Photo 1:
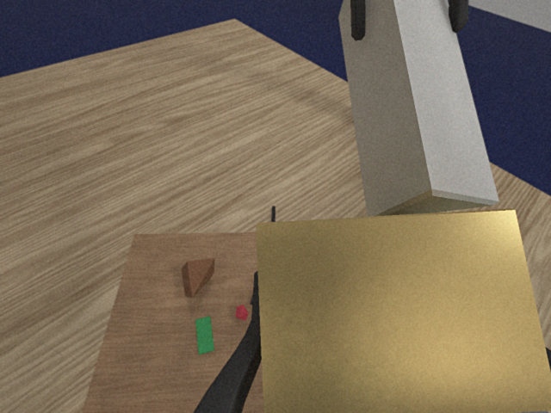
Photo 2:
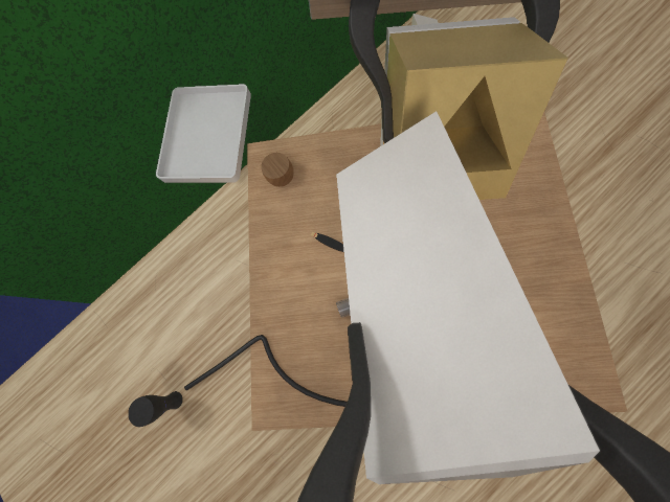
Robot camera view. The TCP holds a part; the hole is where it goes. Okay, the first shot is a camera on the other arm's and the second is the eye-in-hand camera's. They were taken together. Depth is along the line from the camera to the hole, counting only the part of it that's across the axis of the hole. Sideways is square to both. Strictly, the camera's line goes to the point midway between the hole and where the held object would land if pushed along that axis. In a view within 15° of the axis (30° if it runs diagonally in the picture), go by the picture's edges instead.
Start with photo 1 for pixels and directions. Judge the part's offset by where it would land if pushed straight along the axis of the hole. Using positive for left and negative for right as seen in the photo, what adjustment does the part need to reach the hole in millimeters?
+23.8 mm
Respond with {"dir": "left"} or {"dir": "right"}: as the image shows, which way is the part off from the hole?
{"dir": "right"}
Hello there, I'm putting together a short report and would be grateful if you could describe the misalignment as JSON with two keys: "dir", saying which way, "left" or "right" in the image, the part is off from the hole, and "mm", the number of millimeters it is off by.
{"dir": "right", "mm": 23.8}
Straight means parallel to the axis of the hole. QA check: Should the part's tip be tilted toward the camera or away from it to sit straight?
The tip should be tilted 2° away from the camera.
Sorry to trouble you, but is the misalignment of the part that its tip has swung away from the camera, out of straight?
No
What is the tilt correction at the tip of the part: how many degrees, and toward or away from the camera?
2° away from the camera
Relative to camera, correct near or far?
Near
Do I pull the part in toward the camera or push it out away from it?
Pull it in toward the camera, 12.5 mm.
